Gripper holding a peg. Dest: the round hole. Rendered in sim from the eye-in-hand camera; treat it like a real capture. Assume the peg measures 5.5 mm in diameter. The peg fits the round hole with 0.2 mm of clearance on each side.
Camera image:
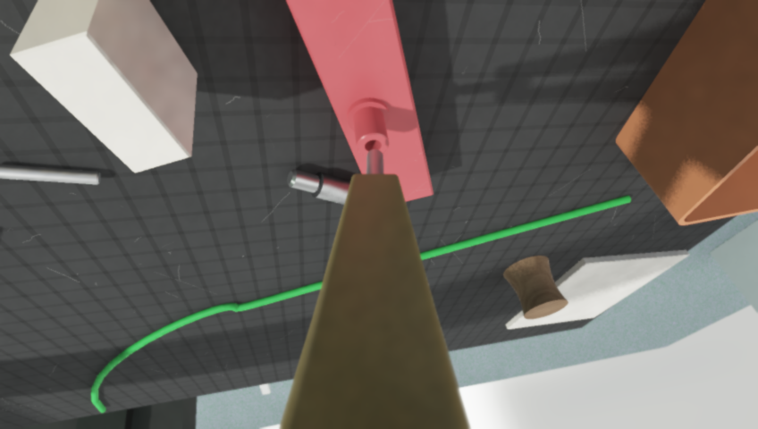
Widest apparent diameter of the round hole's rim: 17 px
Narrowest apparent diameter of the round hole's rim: 12 px
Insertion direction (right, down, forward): [-0.13, -0.82, 0.56]
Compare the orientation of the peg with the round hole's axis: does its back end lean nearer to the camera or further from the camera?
Nearer
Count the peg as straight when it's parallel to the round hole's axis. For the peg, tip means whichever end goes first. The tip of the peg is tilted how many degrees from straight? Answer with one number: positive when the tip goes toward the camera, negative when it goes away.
-18°
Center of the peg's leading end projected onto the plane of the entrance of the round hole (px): (372, 139)
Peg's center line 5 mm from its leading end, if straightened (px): (377, 167)
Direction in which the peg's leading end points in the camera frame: [0.00, -0.62, 0.79]
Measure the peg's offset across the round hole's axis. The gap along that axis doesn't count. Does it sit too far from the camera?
No.
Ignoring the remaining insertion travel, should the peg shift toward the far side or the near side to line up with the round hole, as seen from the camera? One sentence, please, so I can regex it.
It should shift toward the far side.
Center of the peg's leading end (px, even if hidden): (375, 155)
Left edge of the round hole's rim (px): (364, 147)
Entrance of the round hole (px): (373, 146)
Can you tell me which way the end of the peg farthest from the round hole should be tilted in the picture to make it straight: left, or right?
Right
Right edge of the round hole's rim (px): (381, 144)
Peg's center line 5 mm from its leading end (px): (375, 163)
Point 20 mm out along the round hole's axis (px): (380, 192)
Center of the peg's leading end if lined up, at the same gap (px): (375, 162)
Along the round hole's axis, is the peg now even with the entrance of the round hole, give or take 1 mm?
No
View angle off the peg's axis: 30 degrees
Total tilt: 19 degrees
